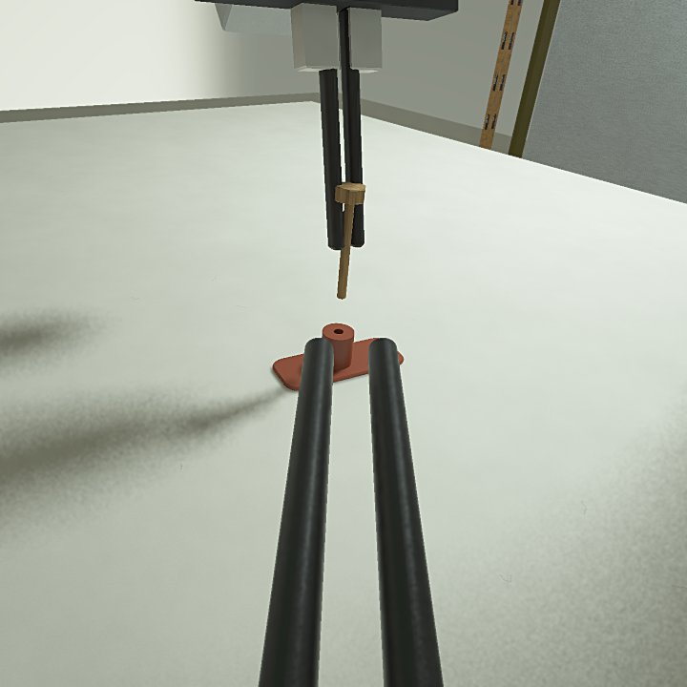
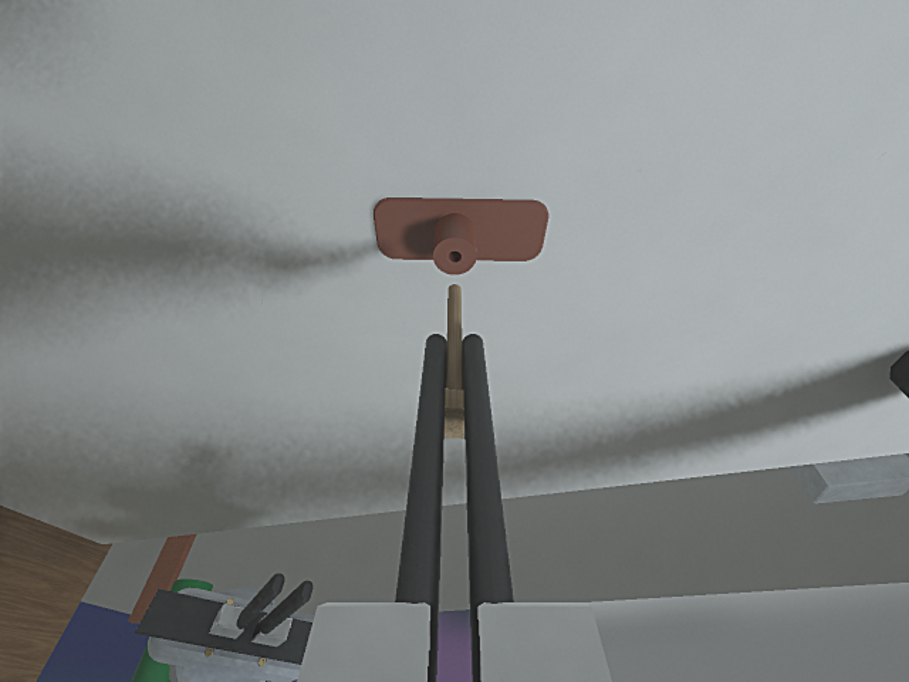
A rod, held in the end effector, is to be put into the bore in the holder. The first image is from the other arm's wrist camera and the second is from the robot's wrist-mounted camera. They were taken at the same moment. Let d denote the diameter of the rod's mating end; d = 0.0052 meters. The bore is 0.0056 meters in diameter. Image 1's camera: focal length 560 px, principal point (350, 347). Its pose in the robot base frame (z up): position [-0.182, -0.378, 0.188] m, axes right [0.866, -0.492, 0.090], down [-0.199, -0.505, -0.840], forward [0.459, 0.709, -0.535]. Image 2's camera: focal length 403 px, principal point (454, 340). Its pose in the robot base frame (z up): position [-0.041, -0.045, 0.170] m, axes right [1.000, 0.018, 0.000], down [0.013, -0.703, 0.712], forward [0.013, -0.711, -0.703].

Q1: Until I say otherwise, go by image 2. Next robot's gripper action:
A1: It's lined up and straight, so push it straight in.

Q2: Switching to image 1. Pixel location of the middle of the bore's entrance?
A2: (338, 331)

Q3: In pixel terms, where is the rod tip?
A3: (341, 297)

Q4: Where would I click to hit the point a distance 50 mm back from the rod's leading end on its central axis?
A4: (348, 209)

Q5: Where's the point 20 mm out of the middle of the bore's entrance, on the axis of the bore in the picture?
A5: (341, 300)

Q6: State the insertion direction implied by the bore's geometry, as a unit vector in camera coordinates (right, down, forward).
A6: [-0.09, 0.84, 0.53]

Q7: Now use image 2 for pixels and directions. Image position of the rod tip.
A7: (454, 288)

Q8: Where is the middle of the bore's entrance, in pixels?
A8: (454, 257)

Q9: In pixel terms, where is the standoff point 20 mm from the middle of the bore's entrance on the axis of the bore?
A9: (454, 286)

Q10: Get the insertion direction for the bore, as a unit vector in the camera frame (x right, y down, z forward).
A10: [0.00, -0.71, 0.70]

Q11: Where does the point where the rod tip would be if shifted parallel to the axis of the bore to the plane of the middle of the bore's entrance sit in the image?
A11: (454, 257)

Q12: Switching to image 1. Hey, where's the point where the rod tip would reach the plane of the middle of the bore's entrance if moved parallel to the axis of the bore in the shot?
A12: (338, 331)

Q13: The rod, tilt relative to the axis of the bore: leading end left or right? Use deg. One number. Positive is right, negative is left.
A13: 0
